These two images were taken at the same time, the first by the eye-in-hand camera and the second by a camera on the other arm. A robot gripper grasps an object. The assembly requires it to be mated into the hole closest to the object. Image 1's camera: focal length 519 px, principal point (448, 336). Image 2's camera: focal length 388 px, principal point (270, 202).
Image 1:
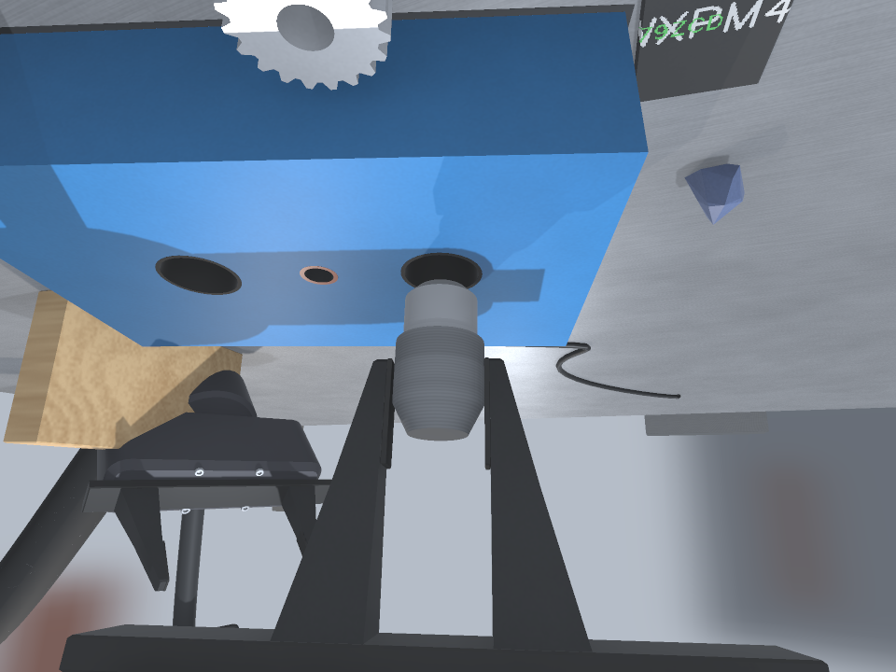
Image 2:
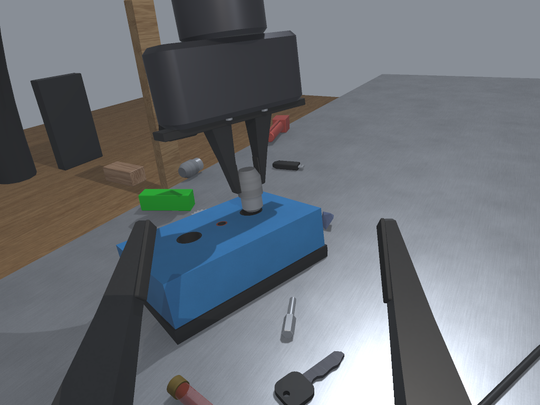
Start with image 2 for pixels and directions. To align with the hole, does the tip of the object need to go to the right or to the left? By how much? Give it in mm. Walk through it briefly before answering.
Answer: Leading end at (253, 209), hole at (251, 211)
Gap along the axis ≈ 2.6 mm
Pushed straight in, it lands at (253, 212)
Its miss has a component of 2.4 px to the right
Scale that way ≈ 1.17 px/mm
Offset = 2.4 / 1.17 = 2.1 mm
Answer: Left, 2.1 mm

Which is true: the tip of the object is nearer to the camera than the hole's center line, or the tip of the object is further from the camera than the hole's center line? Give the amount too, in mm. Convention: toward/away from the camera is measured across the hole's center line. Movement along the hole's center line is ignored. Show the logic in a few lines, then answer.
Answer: Image 2: leading end at (253, 209), hole at (251, 211)
Image 1: leading end at (441, 291), hole at (441, 274)
Let g be the gap along the axis, d the offset away from image 2's camera, and s the offset to the right in image 2
s ≈ 2.1 mm
In image 2 it looks 1.1 mm out along the axis: 0.93 g + 0.37 d = 1.1
In image 1 it looks 4.2 mm out along the axis: 0.87 g - 0.43 d + 0.24 s = 4.2
Solving: g = 2.5 mm, d = -3.4 mm
Answer: Nearer, 3.4 mm

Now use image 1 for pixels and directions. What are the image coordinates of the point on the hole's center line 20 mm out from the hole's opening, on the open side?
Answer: (439, 350)

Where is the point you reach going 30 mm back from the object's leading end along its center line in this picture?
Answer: (438, 409)

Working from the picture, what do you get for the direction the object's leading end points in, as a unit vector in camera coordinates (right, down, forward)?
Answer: [0.02, -0.92, 0.39]

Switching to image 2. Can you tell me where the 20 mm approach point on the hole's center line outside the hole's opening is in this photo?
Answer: (247, 189)

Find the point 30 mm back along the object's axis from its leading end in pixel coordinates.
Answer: (247, 176)

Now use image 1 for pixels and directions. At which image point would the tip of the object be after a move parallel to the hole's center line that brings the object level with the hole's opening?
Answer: (441, 282)
